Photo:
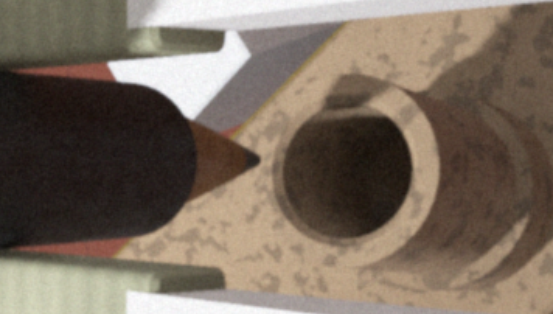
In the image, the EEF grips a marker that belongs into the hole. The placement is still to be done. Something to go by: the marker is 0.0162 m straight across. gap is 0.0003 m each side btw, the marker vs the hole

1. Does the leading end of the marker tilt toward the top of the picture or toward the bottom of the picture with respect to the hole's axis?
Up
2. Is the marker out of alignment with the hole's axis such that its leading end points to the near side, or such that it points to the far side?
Far side
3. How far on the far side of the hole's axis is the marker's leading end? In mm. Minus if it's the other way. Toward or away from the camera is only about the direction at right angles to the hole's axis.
8.3
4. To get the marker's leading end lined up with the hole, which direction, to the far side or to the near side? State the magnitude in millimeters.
8.3 mm to the near side
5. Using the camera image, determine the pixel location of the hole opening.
[342, 169]
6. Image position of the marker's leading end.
[255, 160]
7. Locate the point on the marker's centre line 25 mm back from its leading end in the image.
[158, 160]
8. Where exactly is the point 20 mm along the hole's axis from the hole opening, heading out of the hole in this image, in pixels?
[270, 153]
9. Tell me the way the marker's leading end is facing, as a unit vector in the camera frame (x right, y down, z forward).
[0.58, 0.00, 0.82]
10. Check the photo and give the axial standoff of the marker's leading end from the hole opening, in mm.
6.8
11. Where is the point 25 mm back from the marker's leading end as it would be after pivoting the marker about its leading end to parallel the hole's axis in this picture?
[151, 138]
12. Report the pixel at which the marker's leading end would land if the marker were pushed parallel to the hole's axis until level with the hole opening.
[279, 165]
